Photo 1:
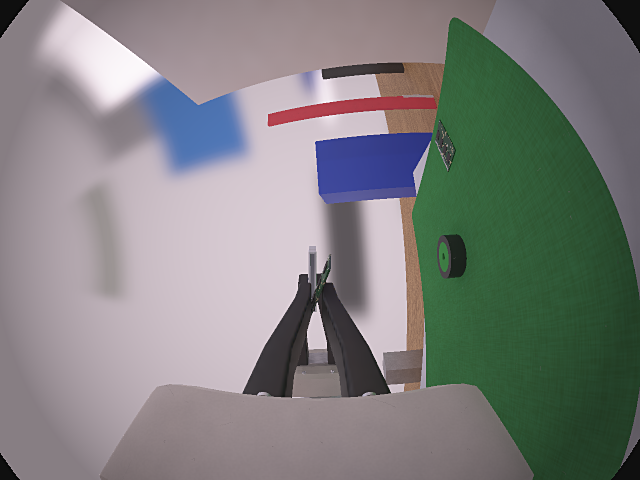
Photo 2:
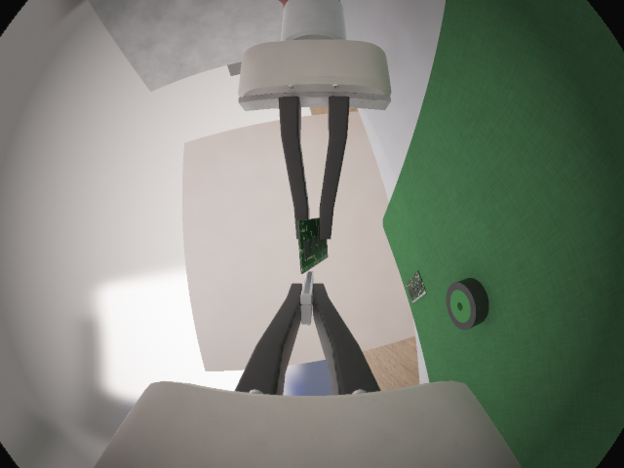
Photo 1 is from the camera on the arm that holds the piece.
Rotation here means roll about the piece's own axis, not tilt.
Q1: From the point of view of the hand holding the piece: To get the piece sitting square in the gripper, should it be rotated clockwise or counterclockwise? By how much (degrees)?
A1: 20° counterclockwise
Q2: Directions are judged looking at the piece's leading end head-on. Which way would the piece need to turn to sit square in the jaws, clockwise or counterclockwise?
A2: clockwise
